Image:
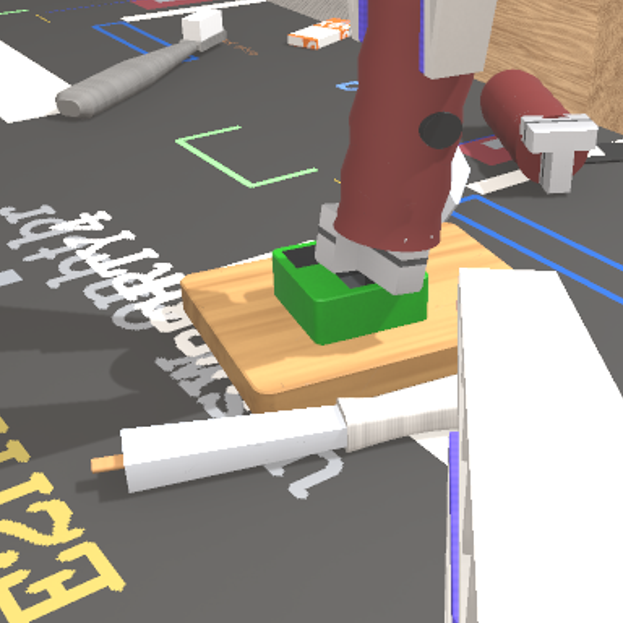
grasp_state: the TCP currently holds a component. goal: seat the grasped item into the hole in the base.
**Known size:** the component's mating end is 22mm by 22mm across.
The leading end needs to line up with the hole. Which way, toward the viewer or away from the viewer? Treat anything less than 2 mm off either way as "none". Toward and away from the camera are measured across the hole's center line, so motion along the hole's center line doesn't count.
away
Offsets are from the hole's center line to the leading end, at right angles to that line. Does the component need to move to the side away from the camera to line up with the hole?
Yes
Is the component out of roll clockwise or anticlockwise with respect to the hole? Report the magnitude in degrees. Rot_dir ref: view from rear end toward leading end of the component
anticlockwise, 10°
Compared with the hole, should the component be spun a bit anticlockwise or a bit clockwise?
clockwise
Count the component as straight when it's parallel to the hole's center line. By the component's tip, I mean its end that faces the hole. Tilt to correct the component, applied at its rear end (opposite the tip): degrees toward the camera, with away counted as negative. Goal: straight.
5°
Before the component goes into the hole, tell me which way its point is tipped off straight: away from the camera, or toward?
Toward
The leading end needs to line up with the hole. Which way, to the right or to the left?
left
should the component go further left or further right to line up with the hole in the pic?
further left
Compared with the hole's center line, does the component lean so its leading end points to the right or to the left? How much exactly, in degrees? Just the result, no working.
left, 10°
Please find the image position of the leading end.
(379, 274)
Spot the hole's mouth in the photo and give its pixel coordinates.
(348, 262)
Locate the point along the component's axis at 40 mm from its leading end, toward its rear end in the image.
(409, 103)
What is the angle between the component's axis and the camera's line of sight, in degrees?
68°
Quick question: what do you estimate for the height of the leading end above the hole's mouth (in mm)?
1.9 mm
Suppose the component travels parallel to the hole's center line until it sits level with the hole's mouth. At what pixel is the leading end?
(379, 282)
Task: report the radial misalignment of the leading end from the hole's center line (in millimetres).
12.6 mm
